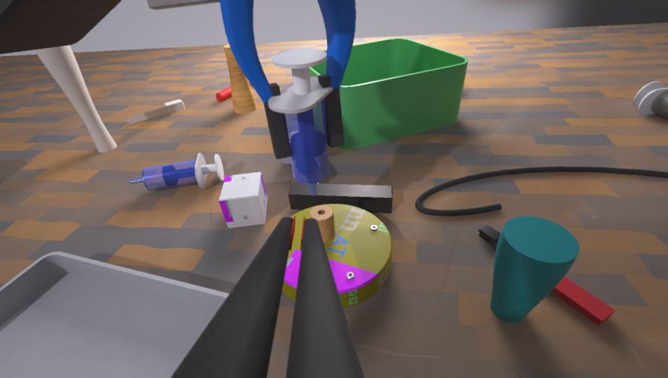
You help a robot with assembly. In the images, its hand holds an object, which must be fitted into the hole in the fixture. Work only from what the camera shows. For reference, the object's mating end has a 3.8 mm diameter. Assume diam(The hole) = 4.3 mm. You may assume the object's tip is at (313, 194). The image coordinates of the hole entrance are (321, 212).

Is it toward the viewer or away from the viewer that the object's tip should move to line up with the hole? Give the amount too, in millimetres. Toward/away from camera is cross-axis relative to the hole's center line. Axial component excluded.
3.4 mm toward

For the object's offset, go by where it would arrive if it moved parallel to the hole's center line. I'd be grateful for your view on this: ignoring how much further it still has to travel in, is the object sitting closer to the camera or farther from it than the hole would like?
farther

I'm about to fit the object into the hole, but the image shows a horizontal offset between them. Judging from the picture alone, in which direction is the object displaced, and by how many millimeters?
Left, 3.3 mm.

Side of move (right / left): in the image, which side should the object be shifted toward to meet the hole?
Right

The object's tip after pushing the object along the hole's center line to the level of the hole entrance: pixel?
(315, 209)

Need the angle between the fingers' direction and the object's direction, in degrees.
10

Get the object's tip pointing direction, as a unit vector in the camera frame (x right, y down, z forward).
[0.06, 0.77, 0.64]

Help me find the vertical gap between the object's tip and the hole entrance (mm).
10.3

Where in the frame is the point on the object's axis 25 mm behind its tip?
(309, 156)

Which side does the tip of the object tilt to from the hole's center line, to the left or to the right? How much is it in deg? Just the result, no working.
1 degree left

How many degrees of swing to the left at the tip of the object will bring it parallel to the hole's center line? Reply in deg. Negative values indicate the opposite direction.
-1

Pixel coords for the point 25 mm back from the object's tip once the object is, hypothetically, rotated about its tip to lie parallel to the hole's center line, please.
(308, 155)

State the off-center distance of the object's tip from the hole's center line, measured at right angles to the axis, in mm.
4.7
